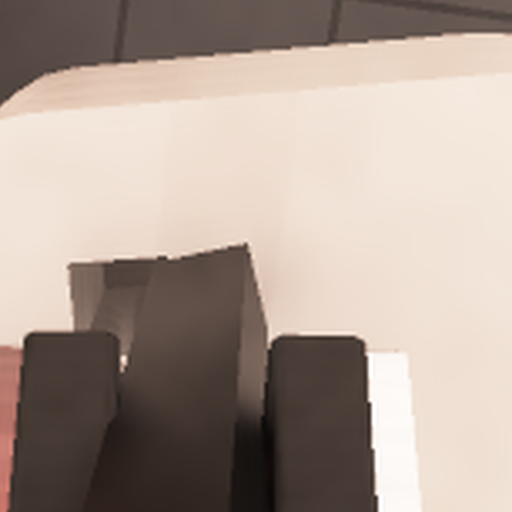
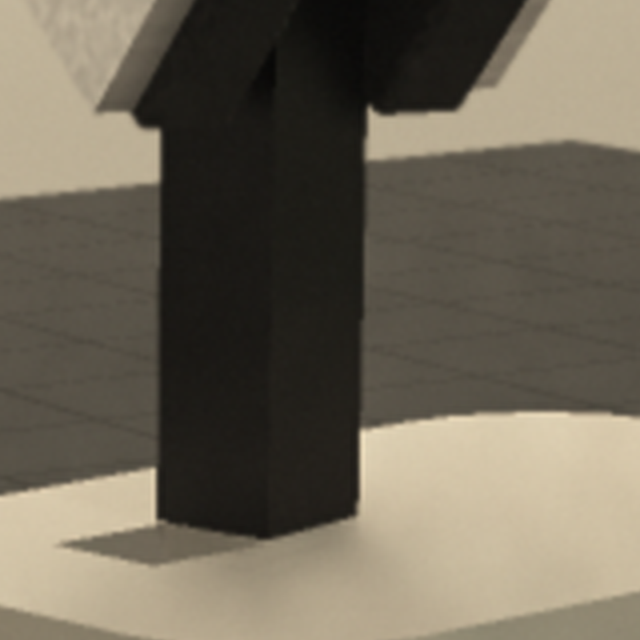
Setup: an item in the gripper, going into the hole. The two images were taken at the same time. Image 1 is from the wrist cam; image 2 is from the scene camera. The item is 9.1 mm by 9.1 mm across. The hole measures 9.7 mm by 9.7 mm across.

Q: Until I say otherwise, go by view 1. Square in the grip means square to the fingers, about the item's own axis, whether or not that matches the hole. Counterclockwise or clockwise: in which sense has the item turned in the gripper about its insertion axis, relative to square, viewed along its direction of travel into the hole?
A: Counterclockwise

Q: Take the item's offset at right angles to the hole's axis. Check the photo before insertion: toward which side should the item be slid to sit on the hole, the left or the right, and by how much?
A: The left, 8 mm

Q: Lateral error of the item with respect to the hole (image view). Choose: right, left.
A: Right

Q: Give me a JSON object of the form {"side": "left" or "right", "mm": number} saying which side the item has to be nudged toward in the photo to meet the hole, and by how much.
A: {"side": "left", "mm": 8}

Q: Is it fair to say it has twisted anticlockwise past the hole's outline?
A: Yes

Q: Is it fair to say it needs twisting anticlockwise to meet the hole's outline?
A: No

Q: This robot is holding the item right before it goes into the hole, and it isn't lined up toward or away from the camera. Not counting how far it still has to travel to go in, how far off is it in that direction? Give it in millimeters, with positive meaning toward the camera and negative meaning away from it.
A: +3 mm
